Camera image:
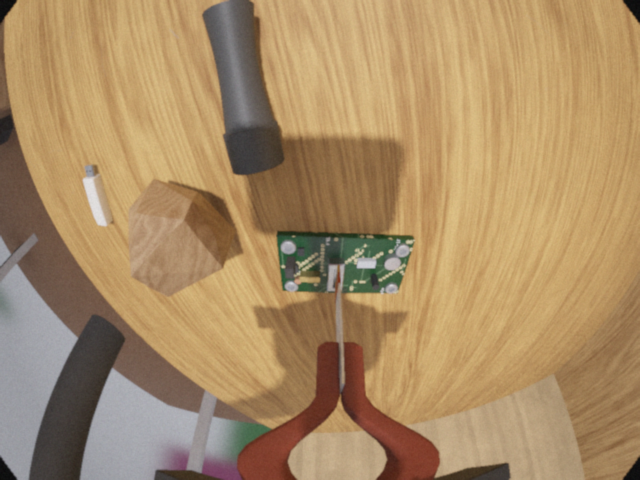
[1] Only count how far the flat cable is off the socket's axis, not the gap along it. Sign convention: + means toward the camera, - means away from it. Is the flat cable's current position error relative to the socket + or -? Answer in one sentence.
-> The error is +.

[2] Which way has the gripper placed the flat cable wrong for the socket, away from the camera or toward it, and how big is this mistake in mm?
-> Toward the camera, 12.2 mm.

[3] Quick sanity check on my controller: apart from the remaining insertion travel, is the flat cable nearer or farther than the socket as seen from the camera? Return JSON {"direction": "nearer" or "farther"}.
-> {"direction": "nearer"}

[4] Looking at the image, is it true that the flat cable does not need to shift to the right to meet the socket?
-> Yes
